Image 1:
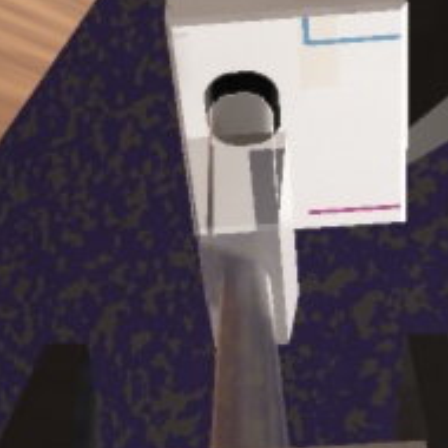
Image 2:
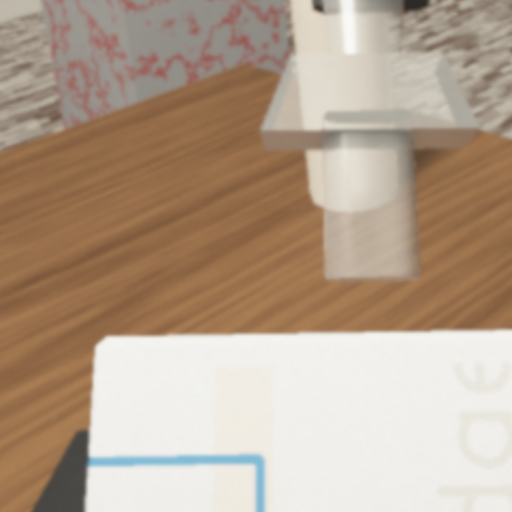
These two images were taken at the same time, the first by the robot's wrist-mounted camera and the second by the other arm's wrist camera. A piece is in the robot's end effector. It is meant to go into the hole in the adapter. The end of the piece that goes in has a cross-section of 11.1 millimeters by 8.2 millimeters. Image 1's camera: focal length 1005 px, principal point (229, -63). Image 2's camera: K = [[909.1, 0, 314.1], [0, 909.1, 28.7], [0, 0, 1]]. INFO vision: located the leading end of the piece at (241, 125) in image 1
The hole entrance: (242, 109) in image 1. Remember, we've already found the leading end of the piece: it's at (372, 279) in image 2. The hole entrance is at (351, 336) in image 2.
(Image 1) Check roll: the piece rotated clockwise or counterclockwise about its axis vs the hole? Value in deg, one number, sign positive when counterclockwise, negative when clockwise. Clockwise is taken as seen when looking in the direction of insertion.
0

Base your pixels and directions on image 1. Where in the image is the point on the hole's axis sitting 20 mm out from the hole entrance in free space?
(246, 216)

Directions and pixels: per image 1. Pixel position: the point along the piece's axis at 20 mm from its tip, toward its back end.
(244, 241)

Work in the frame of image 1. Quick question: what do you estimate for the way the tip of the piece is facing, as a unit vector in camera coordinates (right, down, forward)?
[-0.01, -0.50, 0.87]

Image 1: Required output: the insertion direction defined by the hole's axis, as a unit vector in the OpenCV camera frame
[-0.01, -0.50, 0.87]

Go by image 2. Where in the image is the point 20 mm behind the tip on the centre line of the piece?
(367, 114)

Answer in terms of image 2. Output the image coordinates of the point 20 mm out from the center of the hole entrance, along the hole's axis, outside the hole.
(347, 164)

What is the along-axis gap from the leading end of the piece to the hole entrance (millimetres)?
6.4

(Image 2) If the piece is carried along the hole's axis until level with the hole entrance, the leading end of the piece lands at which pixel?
(374, 336)

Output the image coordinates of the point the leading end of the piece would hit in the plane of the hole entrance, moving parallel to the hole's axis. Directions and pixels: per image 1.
(240, 94)

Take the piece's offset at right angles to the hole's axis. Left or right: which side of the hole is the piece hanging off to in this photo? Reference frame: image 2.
right

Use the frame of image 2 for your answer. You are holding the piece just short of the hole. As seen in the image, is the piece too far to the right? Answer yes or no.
Yes

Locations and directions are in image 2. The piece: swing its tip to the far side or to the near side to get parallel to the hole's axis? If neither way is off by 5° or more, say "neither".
neither

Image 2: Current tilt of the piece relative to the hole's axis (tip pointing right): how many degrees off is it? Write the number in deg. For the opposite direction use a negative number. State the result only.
0

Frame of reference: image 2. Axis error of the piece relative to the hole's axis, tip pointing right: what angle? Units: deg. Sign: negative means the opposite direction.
0
